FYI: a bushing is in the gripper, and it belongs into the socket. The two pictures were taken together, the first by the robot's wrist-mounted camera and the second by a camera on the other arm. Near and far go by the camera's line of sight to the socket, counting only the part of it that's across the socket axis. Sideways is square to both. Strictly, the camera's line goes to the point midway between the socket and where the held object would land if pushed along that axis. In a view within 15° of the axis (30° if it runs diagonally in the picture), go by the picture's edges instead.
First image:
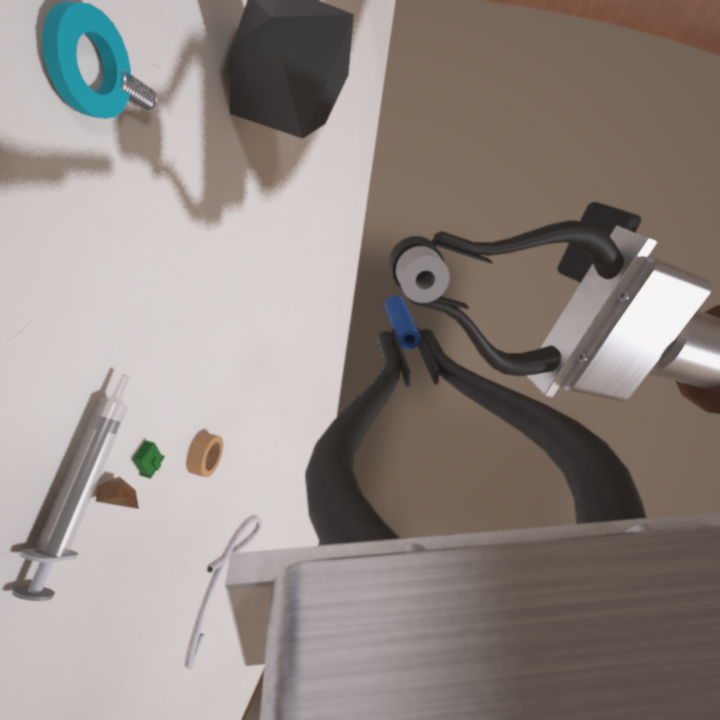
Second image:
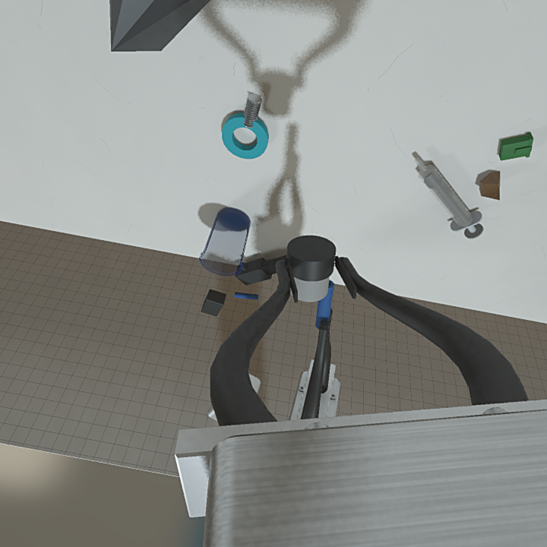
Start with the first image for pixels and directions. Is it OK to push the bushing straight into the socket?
No. Move the bushing 14.6 mm to the right and 1.3 mm nearer to the camera. Then slide it straight in.
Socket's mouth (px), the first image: [425, 280]
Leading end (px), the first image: [394, 304]
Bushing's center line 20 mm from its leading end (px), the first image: [403, 326]
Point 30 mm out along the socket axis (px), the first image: [444, 310]
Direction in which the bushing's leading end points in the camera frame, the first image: [-0.09, -0.48, 0.87]
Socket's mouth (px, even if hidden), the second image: [308, 289]
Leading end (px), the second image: [327, 283]
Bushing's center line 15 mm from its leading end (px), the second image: [324, 305]
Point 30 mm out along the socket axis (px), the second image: [305, 331]
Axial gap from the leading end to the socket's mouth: 4.6 mm
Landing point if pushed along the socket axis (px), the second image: [328, 276]
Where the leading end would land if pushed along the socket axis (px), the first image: [392, 299]
